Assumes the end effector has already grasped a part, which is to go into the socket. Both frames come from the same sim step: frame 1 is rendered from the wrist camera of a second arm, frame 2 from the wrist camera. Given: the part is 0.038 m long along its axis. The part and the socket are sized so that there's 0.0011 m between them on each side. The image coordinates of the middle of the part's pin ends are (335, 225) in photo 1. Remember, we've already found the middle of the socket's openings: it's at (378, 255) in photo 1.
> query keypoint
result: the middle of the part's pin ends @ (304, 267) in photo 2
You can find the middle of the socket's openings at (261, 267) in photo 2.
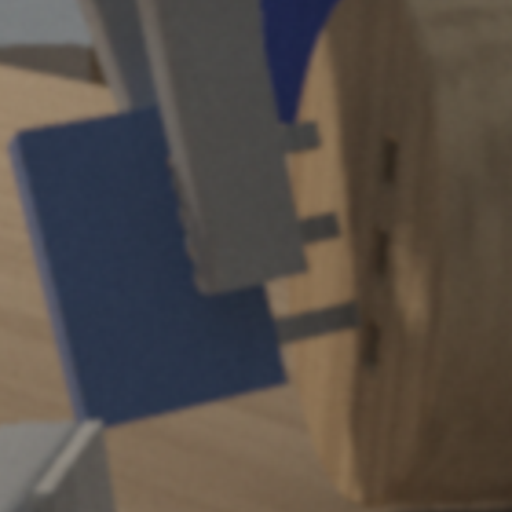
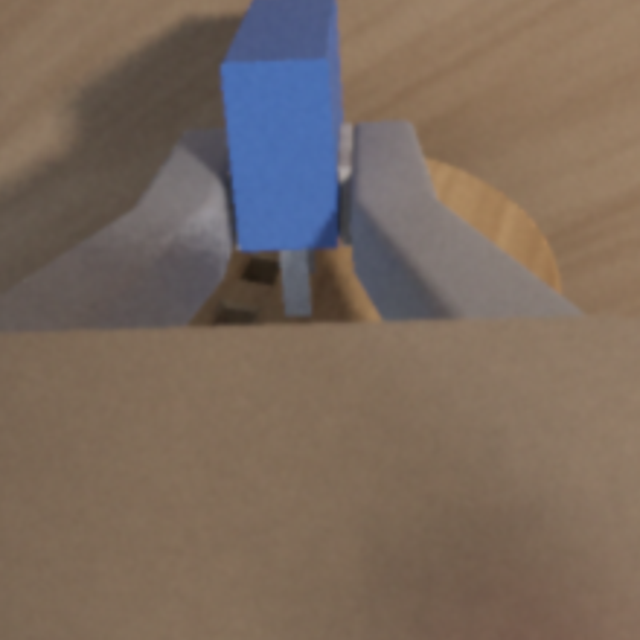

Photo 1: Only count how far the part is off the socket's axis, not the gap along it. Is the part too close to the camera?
No.

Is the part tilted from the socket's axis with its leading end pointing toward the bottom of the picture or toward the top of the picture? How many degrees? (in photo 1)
Up, 13 degrees

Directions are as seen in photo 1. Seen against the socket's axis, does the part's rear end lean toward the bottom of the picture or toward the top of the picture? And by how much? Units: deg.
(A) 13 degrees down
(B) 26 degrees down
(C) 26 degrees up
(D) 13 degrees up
A

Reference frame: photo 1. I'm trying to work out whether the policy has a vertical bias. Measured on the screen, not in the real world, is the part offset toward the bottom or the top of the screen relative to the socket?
Top

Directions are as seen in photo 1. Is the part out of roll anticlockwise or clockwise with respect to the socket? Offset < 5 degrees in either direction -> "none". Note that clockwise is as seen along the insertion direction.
Anticlockwise

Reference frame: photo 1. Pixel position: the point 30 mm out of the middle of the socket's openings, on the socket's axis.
(144, 250)

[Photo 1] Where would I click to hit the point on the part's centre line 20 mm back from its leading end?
(189, 255)

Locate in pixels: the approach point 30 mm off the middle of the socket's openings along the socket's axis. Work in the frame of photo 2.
(240, 108)

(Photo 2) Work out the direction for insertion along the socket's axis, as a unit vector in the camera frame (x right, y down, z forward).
[0.07, 0.82, 0.56]

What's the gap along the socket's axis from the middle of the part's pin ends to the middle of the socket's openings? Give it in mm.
4 mm

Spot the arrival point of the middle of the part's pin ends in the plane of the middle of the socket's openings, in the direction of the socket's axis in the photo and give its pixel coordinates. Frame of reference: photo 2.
(305, 284)

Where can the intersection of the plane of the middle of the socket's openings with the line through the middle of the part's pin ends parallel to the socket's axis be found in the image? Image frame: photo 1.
(361, 225)

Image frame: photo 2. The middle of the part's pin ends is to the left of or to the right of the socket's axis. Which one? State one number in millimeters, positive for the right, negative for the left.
7

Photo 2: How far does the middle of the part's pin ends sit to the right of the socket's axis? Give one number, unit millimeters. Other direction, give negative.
7
